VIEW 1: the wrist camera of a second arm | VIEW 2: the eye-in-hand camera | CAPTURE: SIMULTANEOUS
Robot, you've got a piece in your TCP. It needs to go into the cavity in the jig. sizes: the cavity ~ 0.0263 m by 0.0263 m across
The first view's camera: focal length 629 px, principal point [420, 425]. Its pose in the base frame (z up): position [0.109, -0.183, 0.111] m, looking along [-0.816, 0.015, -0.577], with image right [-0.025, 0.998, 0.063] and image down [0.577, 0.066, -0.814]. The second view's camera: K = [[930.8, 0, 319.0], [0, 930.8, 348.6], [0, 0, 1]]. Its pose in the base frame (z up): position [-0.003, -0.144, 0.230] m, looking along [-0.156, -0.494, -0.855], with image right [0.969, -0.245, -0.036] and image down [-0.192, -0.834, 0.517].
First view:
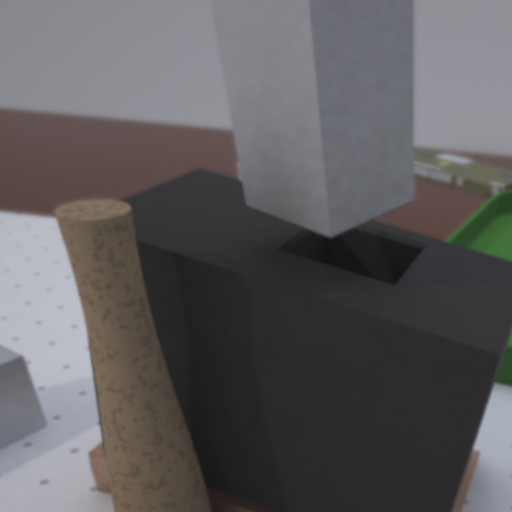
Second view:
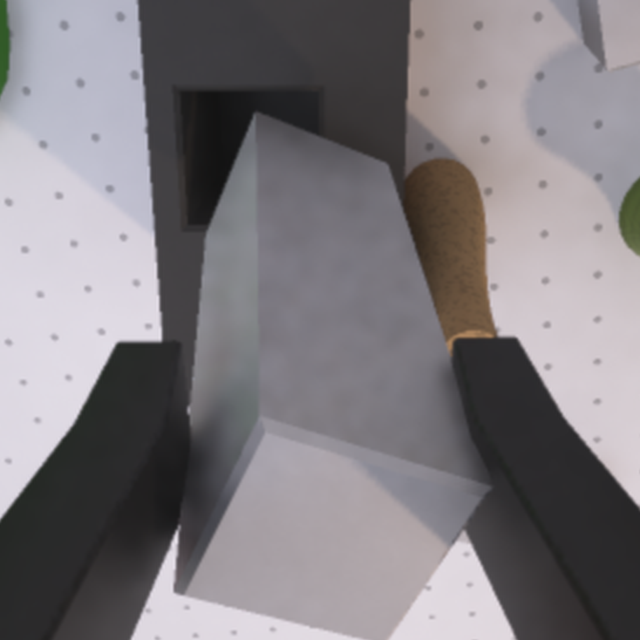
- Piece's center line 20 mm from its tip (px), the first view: [322, 106]
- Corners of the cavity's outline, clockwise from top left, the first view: [283, 248], [327, 215], [424, 245], [393, 282]
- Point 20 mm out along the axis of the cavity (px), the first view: [370, 160]
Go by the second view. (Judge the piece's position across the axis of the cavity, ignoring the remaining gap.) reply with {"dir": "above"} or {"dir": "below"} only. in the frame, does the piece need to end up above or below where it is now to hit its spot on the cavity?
{"dir": "above"}
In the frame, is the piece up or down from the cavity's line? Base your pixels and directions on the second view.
It's down from the line in the frame.
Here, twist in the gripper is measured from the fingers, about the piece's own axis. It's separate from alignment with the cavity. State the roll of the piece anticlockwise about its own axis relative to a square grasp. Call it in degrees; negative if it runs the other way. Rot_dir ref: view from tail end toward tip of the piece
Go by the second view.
-24
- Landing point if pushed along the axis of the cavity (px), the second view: [298, 184]
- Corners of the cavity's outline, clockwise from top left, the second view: [178, 91], [318, 91], [318, 227], [186, 226]
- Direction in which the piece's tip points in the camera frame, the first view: [-0.01, 0.76, 0.65]
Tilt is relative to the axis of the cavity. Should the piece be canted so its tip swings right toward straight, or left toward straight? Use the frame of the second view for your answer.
Right
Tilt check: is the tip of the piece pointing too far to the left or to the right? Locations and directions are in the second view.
left
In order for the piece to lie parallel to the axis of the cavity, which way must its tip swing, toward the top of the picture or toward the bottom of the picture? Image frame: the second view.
Down
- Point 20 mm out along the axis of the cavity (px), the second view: [238, 185]
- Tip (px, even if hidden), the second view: [295, 197]
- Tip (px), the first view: [331, 206]
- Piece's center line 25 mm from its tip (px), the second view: [301, 260]
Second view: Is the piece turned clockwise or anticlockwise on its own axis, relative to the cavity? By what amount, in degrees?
23 degrees clockwise
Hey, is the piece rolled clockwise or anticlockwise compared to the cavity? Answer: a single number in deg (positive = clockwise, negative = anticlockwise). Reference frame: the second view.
23
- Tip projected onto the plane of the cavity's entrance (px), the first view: [326, 254]
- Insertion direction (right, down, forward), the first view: [-0.20, 0.78, 0.60]
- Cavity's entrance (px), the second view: [250, 161]
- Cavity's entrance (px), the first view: [358, 246]
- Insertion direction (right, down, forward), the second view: [0.04, -0.39, 0.92]
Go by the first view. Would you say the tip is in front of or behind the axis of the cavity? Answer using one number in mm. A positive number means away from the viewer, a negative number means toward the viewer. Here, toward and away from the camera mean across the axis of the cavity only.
-7.4
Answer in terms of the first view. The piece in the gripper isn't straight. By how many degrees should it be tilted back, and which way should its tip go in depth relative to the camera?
2°, tip toward the camera
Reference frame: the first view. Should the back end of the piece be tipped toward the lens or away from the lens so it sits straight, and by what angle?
Away from the lens, 2°
